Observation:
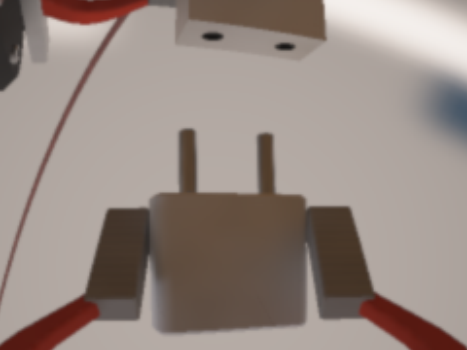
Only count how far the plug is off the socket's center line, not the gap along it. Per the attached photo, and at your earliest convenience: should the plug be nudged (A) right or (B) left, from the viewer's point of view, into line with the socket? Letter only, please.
A
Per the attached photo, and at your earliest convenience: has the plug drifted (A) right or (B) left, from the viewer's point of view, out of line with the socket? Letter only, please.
B
